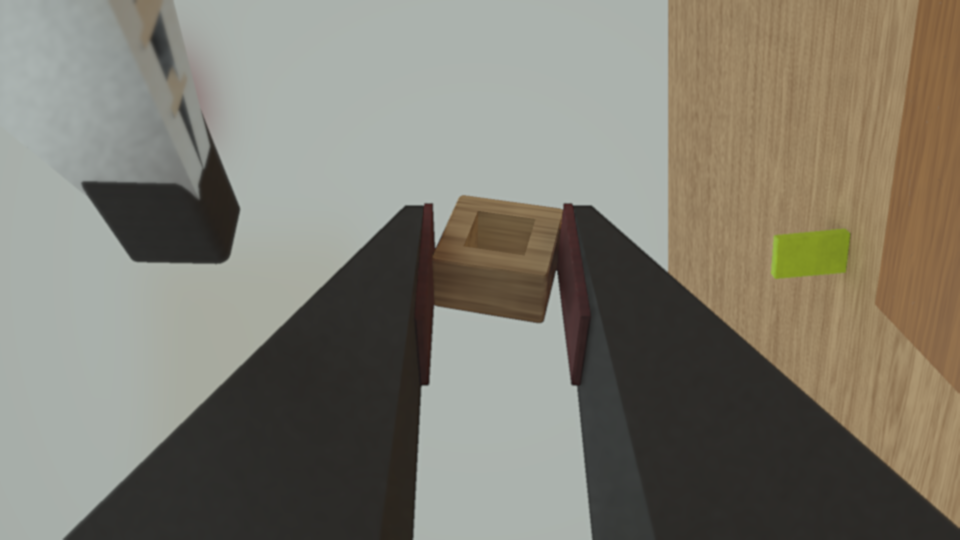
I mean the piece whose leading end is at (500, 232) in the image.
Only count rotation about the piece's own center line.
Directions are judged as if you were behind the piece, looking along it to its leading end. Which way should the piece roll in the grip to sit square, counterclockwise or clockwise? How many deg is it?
13.7 degrees clockwise
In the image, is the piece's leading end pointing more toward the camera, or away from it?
Toward
